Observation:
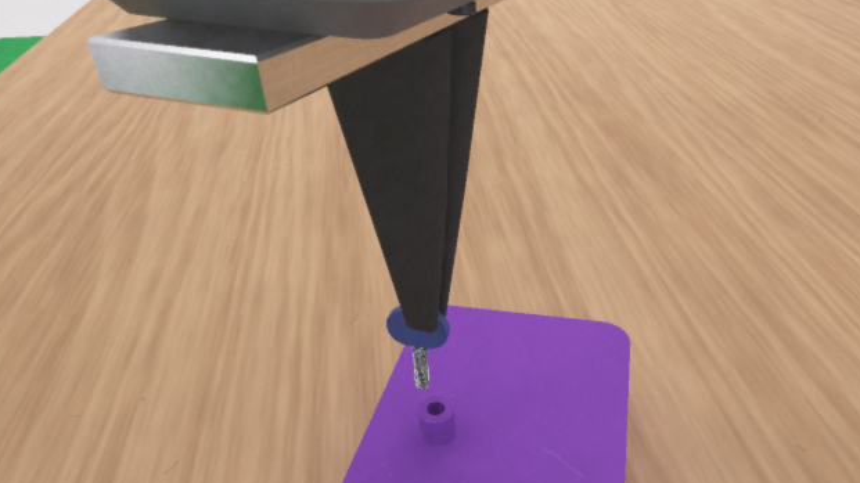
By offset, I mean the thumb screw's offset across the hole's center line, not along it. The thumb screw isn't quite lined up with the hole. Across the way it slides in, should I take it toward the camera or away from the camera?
toward
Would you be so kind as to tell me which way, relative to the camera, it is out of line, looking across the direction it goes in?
Away from the camera
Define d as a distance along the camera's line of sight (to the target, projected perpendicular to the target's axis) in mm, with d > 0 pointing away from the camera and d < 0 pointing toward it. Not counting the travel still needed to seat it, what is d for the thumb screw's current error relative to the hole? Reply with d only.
9.4
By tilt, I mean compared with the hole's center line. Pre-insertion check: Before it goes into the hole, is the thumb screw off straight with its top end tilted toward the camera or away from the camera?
Its top end is tilted 4° away from the camera.
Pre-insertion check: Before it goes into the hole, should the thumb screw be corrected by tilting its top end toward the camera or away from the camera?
Its top end should be tilted 4° toward the camera.
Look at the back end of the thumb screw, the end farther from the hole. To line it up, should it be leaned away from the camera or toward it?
Toward it
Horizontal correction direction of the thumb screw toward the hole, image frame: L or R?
R
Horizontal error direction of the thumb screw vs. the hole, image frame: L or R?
L
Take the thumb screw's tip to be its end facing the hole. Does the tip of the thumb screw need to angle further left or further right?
Further right
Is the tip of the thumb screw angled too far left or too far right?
Too far left
